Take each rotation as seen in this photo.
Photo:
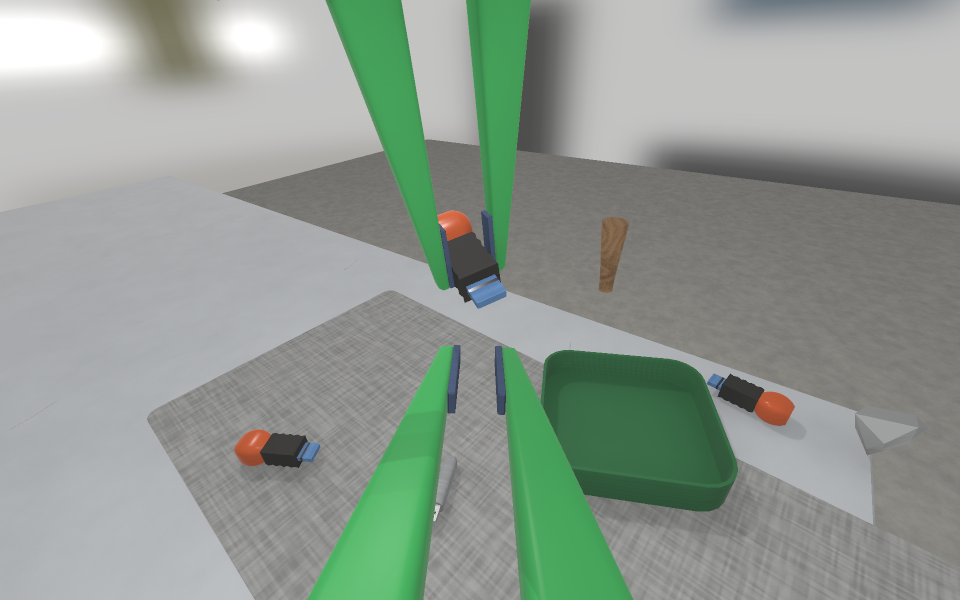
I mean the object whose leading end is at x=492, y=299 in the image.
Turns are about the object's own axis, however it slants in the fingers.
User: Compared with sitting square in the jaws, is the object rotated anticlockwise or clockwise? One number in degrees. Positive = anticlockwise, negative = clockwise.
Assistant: 6
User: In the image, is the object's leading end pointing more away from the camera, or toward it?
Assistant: toward
